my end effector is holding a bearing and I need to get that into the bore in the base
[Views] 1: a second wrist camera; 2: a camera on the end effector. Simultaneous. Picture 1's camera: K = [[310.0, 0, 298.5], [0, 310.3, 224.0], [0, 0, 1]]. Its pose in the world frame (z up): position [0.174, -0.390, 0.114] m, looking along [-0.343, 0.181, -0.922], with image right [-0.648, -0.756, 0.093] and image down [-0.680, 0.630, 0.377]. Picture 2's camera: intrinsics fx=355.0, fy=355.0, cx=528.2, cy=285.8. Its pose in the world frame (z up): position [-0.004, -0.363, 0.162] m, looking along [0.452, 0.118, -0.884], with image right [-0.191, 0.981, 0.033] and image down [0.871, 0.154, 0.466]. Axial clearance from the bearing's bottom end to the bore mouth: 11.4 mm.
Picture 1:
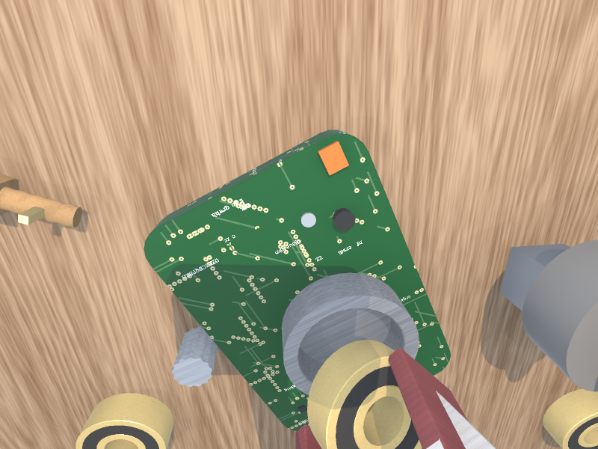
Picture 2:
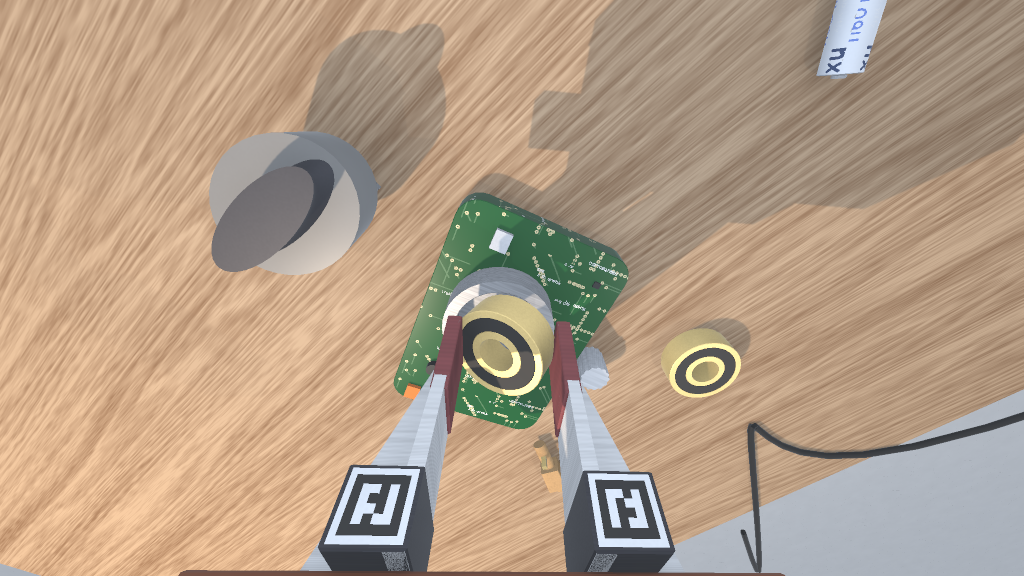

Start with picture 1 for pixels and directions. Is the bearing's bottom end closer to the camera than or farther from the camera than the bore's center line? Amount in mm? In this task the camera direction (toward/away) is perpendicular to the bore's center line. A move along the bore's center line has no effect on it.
7.8 mm farther
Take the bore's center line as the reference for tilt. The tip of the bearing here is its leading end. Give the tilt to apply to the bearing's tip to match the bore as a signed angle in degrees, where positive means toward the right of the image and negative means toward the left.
+21°
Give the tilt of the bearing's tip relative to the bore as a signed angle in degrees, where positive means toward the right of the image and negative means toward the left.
-21°
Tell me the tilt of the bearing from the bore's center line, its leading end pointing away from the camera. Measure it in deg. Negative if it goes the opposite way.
15
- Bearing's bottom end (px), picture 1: (359, 396)
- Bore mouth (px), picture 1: (352, 353)
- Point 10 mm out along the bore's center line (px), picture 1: (359, 375)
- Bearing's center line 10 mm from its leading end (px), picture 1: (376, 413)
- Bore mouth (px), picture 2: (498, 331)
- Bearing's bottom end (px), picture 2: (511, 336)
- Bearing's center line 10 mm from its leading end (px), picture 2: (500, 349)
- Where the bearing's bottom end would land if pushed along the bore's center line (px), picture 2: (512, 321)
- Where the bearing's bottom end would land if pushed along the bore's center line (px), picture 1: (351, 369)
